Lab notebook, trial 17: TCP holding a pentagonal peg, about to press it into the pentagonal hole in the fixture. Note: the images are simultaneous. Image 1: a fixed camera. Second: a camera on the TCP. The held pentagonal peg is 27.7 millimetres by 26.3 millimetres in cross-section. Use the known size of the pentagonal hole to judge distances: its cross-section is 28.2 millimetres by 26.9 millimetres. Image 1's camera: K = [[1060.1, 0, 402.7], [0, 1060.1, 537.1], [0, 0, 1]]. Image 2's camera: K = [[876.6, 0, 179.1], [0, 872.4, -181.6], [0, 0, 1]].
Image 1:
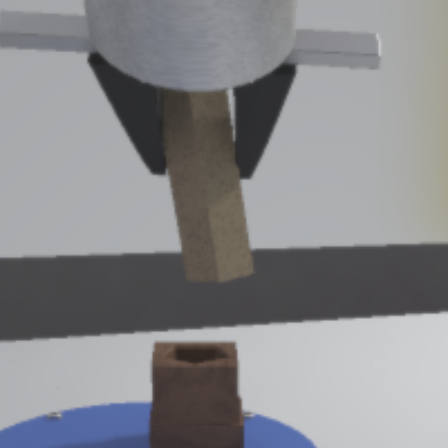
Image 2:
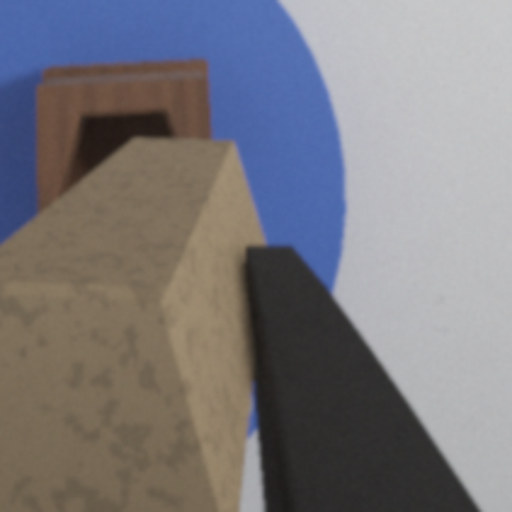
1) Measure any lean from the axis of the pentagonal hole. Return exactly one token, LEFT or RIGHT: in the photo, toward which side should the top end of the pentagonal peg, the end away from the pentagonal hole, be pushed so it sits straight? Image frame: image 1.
RIGHT
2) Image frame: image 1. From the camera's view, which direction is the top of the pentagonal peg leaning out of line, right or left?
Left
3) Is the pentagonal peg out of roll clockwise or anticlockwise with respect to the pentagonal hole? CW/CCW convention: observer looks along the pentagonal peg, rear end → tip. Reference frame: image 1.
Clockwise
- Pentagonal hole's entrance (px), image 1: [195, 353]
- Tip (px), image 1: [221, 275]
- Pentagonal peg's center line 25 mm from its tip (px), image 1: [211, 214]
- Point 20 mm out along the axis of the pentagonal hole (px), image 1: [194, 307]
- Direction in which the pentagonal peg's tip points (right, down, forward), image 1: [0.08, 0.89, 0.45]
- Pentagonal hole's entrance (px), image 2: [123, 175]
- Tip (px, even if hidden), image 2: [183, 211]
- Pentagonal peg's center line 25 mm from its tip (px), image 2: [163, 250]
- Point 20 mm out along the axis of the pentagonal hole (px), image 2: [119, 195]
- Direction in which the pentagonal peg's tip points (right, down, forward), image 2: [0.12, 0.22, 0.97]
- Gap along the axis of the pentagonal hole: 33.4 mm
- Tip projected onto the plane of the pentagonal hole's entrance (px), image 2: [179, 176]
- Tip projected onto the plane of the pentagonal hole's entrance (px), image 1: [222, 353]
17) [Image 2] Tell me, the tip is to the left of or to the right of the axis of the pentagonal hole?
Right
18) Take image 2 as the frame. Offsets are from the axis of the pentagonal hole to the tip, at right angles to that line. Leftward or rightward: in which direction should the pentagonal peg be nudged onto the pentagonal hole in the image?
Leftward
